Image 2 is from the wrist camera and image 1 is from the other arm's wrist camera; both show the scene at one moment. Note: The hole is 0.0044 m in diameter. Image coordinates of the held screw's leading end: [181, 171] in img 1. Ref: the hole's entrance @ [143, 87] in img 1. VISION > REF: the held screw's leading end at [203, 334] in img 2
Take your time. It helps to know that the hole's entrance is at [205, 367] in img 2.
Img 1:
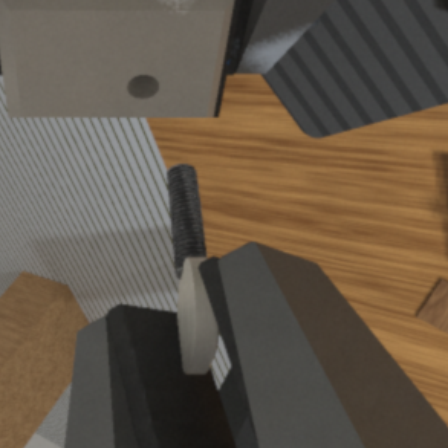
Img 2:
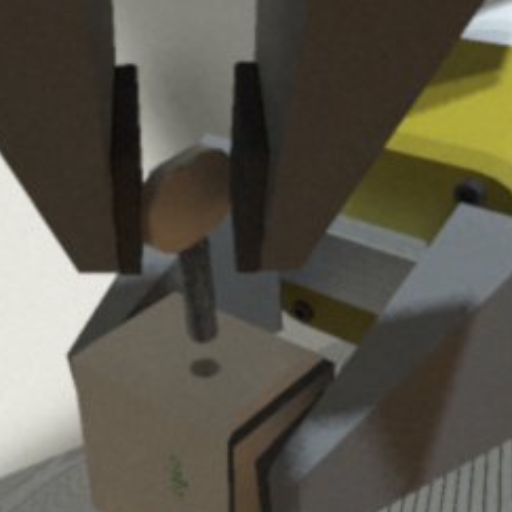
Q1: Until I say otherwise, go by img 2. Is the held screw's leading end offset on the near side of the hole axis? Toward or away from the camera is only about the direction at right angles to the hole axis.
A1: Yes

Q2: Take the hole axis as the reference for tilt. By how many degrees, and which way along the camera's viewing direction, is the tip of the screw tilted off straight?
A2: 3.7° away from the camera

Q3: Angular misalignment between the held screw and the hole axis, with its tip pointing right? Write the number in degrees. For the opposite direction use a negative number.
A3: 3.3
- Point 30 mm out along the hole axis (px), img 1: [157, 282]
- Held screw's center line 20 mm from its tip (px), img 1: [197, 320]
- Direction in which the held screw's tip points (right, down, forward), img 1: [0.00, -0.75, 0.66]
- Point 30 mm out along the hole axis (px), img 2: [196, 167]
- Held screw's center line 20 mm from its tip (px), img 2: [187, 194]
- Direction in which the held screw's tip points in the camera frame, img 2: [0.12, 0.80, 0.59]
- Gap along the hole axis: 10.5 mm
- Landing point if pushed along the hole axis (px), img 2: [205, 400]
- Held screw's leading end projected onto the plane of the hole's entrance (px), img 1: [174, 115]
